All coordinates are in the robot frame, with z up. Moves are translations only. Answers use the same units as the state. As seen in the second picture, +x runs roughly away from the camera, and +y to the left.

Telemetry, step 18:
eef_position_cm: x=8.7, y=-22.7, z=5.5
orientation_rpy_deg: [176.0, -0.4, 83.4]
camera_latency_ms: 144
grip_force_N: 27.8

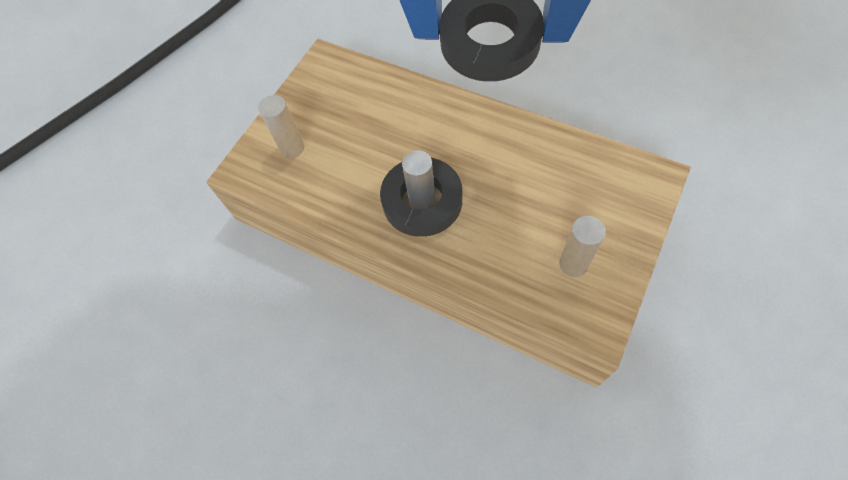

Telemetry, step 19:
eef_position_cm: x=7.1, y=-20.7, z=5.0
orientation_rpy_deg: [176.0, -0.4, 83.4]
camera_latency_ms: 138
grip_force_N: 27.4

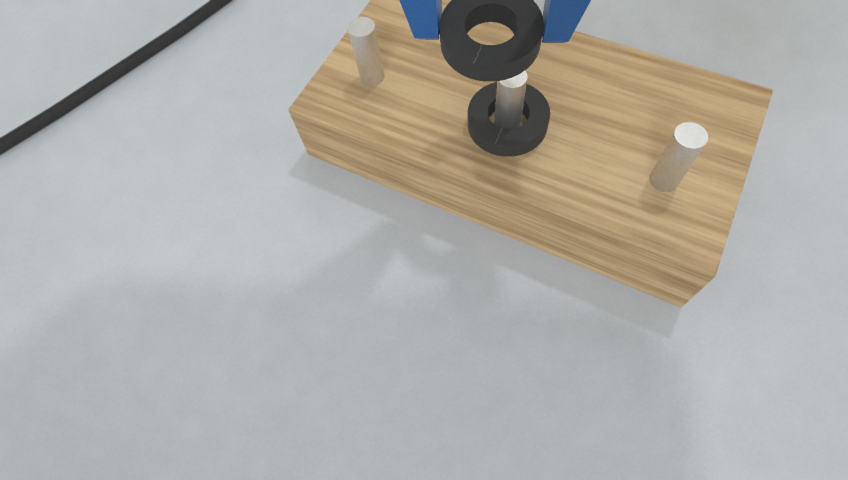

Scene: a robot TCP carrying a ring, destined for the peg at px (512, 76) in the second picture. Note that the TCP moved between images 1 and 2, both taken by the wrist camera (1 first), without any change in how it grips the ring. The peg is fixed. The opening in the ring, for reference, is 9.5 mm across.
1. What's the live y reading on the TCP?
-20.7

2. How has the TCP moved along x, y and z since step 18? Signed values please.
x=-1.6, y=2.0, z=-0.5

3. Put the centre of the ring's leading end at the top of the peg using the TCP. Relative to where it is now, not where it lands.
x=0.2, y=-0.5, z=-1.2
